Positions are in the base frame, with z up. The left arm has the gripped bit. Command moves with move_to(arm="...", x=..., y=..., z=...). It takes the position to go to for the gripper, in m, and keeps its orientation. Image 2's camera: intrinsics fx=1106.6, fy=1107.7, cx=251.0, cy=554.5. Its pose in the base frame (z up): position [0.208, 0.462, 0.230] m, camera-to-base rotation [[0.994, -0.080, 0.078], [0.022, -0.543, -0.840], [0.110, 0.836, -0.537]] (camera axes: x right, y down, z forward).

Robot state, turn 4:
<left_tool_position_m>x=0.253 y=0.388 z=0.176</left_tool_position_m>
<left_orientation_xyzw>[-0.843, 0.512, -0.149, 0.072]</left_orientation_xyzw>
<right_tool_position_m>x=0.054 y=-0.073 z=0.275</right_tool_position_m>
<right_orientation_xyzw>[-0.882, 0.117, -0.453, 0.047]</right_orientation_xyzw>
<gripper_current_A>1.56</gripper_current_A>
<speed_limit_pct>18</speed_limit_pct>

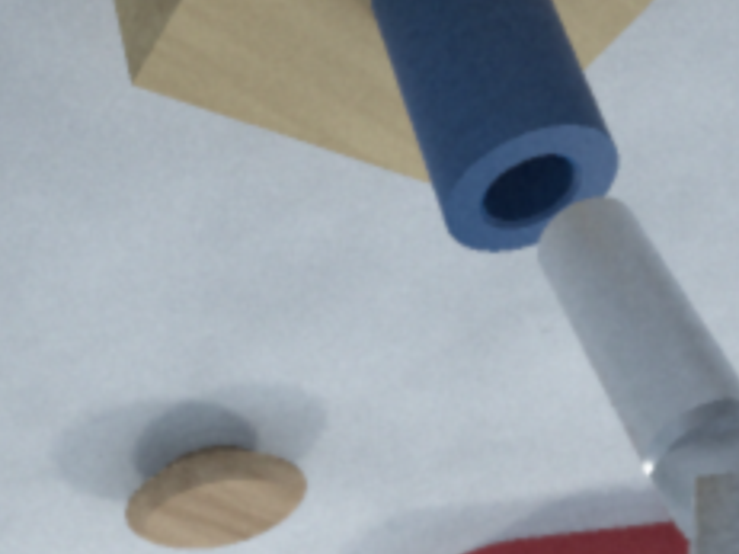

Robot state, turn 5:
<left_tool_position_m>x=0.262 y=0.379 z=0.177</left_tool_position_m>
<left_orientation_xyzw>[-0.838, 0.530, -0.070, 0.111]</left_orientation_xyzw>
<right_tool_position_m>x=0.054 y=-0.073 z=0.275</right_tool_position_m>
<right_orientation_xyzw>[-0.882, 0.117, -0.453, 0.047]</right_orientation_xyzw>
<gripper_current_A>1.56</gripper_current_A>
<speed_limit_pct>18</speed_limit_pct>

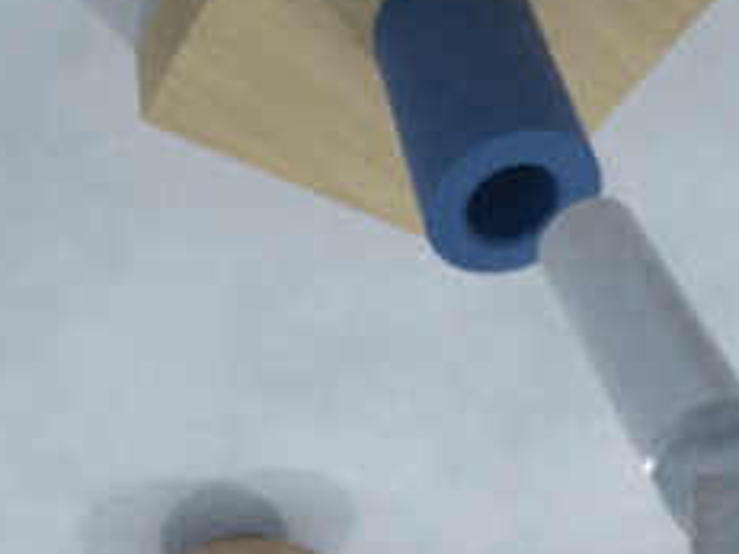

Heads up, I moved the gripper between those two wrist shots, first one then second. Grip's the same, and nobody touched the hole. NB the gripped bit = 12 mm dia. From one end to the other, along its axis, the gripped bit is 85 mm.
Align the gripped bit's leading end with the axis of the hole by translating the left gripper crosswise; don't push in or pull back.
move_to(arm="left", x=0.258, y=0.372, z=0.177)
